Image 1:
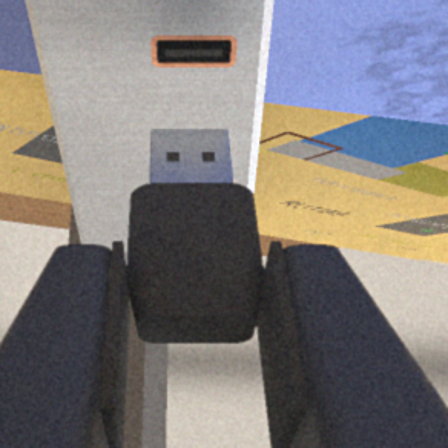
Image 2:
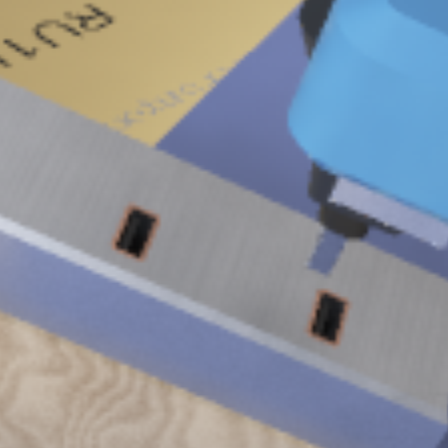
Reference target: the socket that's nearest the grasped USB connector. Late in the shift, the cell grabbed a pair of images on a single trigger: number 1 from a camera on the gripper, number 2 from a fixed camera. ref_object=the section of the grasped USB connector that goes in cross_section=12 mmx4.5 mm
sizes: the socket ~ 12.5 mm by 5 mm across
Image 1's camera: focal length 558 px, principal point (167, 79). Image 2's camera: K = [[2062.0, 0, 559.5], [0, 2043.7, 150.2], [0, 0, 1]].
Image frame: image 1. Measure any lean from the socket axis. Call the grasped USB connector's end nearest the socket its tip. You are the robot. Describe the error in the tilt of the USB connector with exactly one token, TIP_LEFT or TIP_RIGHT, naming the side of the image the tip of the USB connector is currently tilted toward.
TIP_LEFT

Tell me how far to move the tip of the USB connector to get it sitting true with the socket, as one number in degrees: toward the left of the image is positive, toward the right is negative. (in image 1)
-2.2°

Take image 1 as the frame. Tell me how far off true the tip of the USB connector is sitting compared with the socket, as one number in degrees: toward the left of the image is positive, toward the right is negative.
2.2°

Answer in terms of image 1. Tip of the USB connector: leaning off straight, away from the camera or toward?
Toward

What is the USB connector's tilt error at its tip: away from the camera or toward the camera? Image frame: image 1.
The tip is off by 2.6° toward the camera.

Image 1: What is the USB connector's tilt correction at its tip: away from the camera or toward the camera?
The tip needs 2.6° away from the camera.

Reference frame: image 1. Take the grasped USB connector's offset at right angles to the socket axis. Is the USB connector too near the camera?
No

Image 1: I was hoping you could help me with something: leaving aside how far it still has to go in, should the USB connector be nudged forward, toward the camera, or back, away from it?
forward

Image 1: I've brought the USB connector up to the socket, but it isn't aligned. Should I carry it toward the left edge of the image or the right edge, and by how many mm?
The right edge, 1 mm

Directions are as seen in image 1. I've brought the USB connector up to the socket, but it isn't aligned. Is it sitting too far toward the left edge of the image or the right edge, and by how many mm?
The left edge, 1 mm
